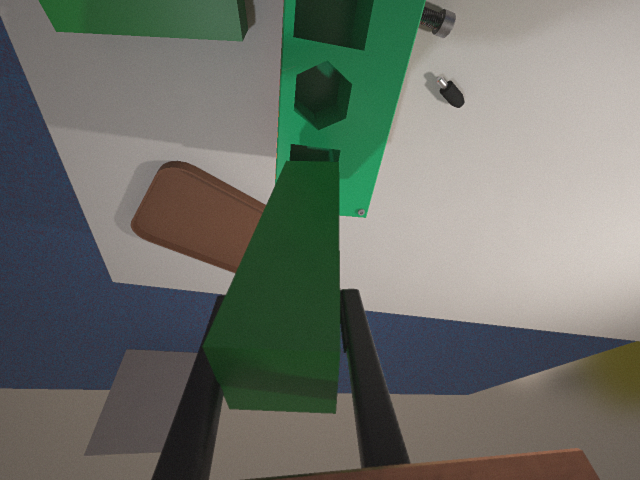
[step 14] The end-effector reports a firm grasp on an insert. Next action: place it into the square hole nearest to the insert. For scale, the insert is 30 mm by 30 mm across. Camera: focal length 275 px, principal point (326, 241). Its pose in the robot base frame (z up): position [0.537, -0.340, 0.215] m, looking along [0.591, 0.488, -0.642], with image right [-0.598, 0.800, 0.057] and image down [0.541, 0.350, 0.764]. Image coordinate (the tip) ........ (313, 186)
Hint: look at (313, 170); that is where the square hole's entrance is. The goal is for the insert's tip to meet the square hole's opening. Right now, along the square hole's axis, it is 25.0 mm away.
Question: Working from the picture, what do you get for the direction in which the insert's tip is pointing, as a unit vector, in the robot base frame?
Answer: [0.14, 0.22, -0.97]

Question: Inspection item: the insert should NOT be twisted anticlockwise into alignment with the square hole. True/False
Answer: True

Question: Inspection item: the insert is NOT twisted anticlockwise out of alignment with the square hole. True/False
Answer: False

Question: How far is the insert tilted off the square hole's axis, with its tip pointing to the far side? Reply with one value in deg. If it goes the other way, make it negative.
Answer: 1

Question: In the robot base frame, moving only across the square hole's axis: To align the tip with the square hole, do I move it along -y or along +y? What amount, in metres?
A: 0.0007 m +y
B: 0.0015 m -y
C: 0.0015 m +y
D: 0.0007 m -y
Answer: C

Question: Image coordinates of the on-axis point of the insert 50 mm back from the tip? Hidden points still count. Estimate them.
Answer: (304, 233)

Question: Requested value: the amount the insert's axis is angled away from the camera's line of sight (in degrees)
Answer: 25°

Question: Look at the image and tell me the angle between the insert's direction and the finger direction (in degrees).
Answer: 10°

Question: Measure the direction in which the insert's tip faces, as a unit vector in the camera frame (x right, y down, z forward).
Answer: [0.03, -0.58, 0.81]

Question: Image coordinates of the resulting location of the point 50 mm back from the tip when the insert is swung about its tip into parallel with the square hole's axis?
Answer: (319, 233)

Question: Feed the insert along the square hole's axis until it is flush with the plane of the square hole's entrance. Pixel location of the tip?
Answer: (310, 170)

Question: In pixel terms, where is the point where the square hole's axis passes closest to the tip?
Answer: (315, 186)
